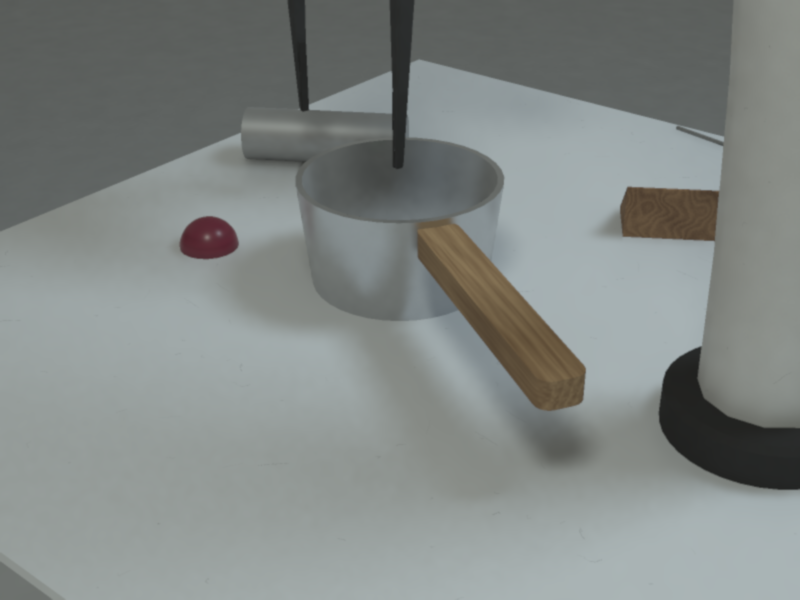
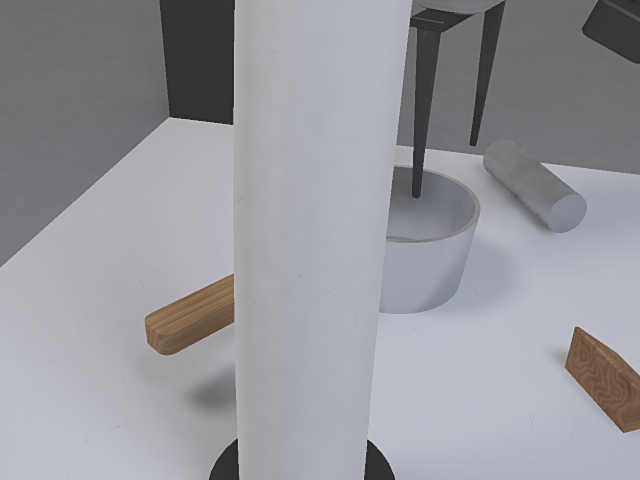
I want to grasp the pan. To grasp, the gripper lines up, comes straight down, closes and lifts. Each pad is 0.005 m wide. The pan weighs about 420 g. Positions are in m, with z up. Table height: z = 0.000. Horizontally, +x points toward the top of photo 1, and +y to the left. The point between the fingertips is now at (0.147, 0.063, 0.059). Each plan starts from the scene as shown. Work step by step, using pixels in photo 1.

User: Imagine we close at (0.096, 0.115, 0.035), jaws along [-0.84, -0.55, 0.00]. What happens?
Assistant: Open fingertips: (213, 182) and (296, 249)
Their height above the table: 0.035 m
Way in: clear.
Between the pads: nothing. They close 0.005 m to the side of it.
Answer: The fingers miss it, and close on air.

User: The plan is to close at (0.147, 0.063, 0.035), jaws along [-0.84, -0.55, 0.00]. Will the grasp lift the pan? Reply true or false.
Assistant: Open fingertips: (307, 148) and (396, 206)
Their height above the table: 0.035 m
Way in: clear.
The fingers overlap it by 0.025 m from their tips.
Width at the pads: 0.005 m
Once gripped, the pads press on it about 5° from head-on.
Weight: about 420 g
Center of mass: (407, 245), 0.064 m horizontally from the middle of where it's gripped
The pads can hold that.
Answer: true

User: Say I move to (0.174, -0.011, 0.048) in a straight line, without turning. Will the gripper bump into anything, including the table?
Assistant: Path of the gripper's tip: (348, 137) to (473, 136)
Height above the table: 0.059 m to 0.048 m
After 0.043 m, a finger hits the pan at (470, 163).
Answer: Yes

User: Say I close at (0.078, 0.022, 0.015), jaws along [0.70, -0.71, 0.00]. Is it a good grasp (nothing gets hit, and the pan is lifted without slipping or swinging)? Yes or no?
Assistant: Open fingertips: (354, 293) and (483, 232)
Their height above the table: 0.015 m
Way in: a finger hits the pan at (485, 157).
Answer: No

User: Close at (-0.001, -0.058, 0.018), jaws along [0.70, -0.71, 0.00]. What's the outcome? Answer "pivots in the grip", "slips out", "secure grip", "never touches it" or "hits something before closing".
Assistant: Open fingertips: (522, 371) and (650, 295)
Their height above the table: 0.018 m
Way in: a finger hits the pan at (521, 299).
Answer: hits something before closing
